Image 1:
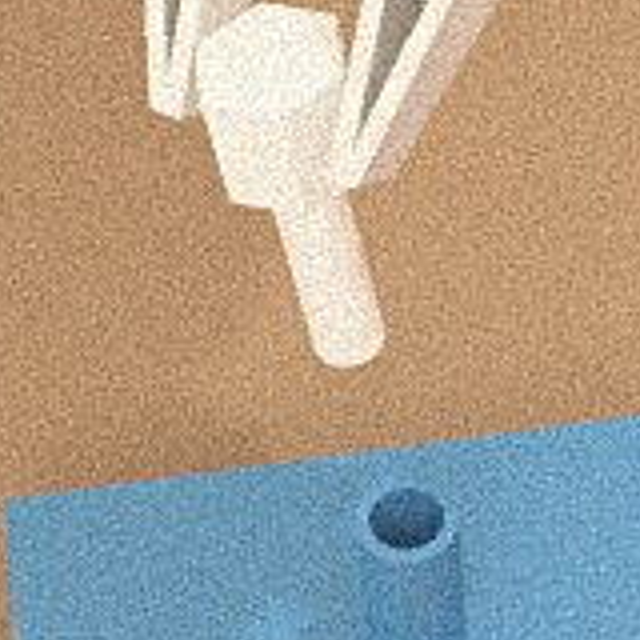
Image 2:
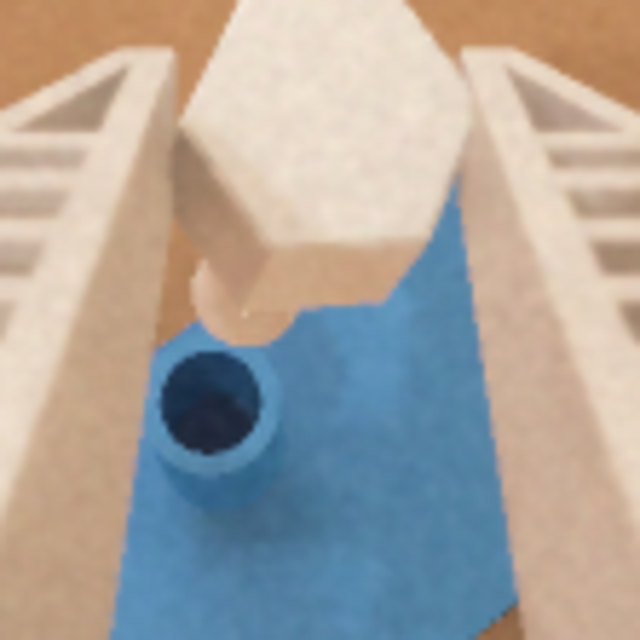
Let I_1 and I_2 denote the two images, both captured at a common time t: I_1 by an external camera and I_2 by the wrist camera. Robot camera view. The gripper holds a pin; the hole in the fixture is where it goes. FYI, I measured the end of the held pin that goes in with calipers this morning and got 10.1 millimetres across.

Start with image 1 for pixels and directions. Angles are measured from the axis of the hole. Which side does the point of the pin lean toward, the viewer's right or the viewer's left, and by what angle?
The viewer's right, 7°

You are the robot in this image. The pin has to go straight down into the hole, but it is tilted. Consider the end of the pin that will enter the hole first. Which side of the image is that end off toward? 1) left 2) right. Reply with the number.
2

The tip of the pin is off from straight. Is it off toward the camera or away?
toward
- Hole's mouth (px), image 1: (406, 518)
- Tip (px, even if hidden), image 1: (350, 342)
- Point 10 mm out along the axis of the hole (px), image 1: (403, 478)
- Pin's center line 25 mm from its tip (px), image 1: (314, 215)
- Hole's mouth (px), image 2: (210, 401)
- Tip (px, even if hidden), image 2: (245, 293)
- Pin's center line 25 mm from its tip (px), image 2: (281, 222)
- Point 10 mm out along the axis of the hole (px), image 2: (206, 384)
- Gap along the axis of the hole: 41.4 mm
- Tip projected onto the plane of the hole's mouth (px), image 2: (257, 379)
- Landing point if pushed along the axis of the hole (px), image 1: (368, 517)
